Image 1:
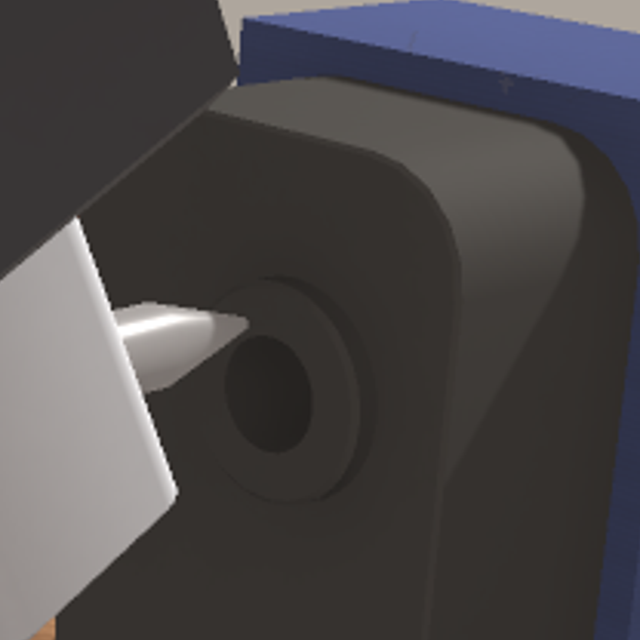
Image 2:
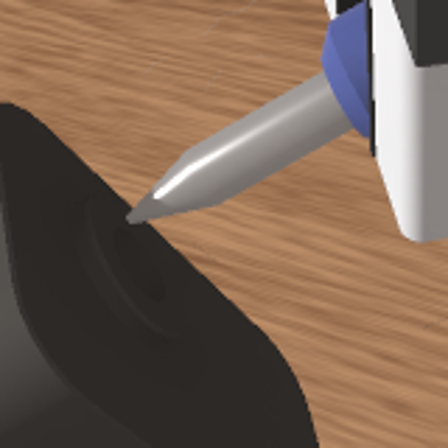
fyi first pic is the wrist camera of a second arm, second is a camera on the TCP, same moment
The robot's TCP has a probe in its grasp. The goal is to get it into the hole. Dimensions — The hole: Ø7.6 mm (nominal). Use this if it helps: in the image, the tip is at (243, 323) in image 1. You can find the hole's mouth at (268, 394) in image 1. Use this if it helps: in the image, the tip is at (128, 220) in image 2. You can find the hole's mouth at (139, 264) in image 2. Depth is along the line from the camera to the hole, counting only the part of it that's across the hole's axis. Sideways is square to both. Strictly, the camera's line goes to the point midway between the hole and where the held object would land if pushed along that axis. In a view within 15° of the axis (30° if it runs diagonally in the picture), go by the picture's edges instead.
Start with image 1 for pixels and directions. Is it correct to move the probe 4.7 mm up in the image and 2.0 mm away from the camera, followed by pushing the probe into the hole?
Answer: No. That move goes the wrong way. Move the probe 4.7 mm down in the image and 2.0 mm away from the camera. Then slide it straight in.
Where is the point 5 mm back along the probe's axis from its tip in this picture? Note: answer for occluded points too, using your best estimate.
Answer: (186, 337)
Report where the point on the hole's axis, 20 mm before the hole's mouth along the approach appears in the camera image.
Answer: (31, 452)
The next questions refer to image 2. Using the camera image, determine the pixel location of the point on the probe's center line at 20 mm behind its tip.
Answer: (322, 109)
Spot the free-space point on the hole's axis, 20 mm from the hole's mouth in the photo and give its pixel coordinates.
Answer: (323, 157)
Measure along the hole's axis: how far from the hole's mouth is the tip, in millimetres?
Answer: 2.6 mm
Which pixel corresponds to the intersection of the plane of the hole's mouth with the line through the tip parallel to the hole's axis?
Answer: (105, 234)
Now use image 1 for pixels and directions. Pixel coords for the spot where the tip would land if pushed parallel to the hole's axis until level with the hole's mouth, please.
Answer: (272, 316)
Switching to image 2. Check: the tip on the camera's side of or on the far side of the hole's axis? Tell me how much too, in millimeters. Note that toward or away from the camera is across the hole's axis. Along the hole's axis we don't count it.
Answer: camera's side, 3.4 mm
